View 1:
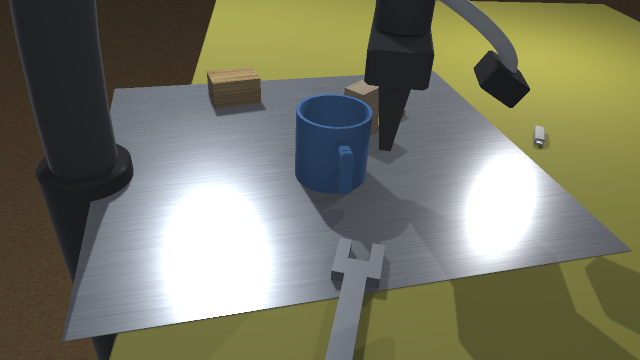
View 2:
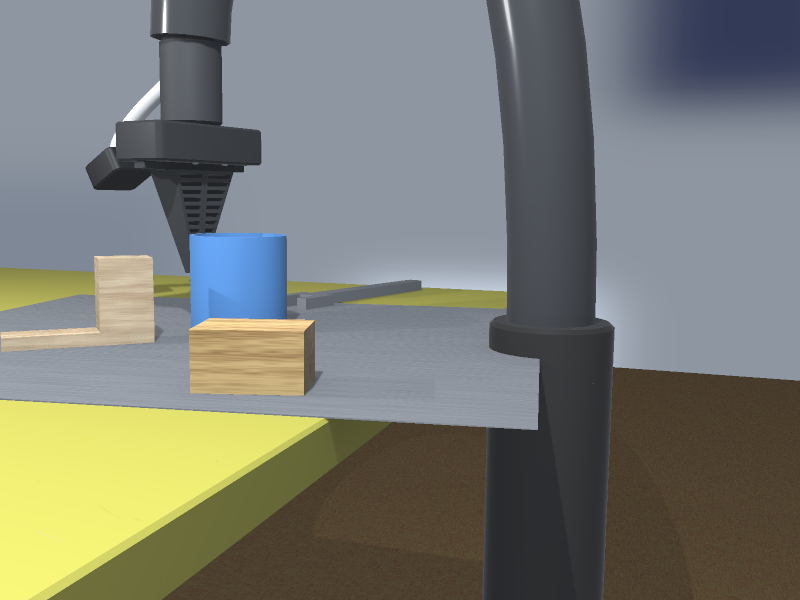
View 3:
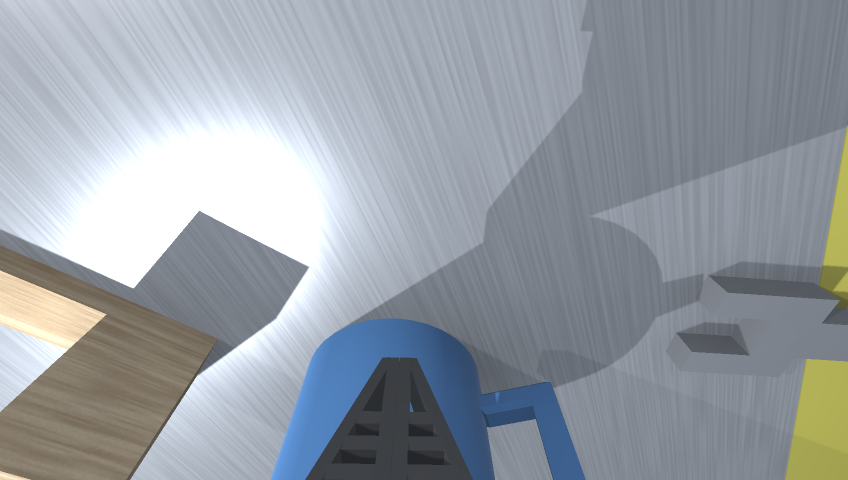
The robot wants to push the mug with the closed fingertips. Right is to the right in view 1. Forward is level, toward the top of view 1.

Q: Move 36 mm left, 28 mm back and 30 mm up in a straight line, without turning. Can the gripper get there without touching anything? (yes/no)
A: no
